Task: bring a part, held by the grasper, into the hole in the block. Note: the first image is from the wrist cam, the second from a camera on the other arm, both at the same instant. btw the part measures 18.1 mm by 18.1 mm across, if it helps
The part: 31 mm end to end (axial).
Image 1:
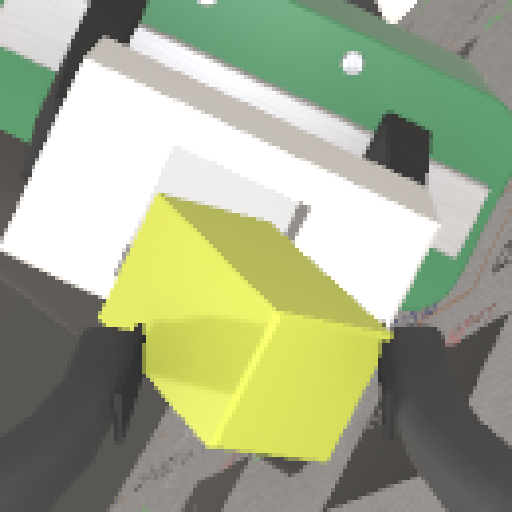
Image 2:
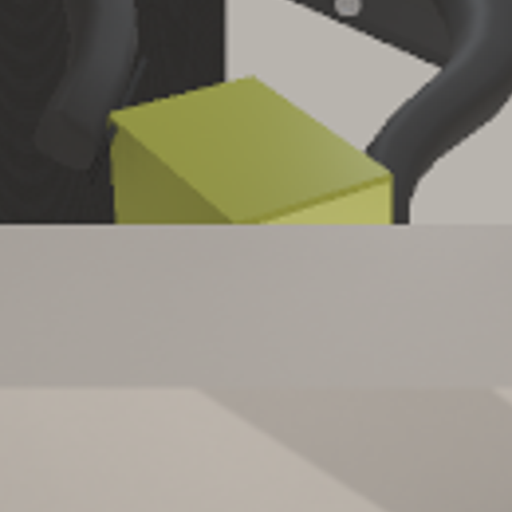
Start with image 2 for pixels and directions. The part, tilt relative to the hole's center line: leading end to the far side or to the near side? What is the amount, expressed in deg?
near side, 7°
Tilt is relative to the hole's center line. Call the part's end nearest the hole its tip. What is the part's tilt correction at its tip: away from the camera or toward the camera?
The tip needs 7° away from the camera.
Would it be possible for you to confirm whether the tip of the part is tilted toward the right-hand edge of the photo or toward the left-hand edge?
It is tilted toward the right-hand edge.
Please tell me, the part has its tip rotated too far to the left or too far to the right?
Too far to the right.
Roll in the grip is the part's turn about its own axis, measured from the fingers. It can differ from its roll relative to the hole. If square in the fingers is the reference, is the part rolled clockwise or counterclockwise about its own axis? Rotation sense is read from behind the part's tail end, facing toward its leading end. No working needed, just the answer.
clockwise
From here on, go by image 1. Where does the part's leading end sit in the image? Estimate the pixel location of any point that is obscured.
(182, 266)
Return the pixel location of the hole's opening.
(211, 241)
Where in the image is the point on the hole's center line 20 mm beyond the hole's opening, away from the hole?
(203, 281)
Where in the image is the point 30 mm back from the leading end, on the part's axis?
(302, 390)
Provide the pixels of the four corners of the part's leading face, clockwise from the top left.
(156, 194), (260, 221), (207, 332), (102, 311)
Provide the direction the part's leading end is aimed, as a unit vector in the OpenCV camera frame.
[-0.53, -0.40, 0.75]
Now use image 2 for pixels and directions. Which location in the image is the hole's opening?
(276, 369)
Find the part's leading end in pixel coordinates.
(320, 279)
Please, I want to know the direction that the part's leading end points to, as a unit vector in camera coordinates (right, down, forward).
[0.57, 0.28, -0.77]
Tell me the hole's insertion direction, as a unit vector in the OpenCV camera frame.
[0.00, 0.37, -0.93]
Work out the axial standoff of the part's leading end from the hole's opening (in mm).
15.7 mm
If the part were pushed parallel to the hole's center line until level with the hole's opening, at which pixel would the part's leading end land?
(309, 374)
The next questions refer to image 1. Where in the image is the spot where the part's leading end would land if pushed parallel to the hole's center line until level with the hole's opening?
(190, 236)
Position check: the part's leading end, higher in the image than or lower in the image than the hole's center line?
higher
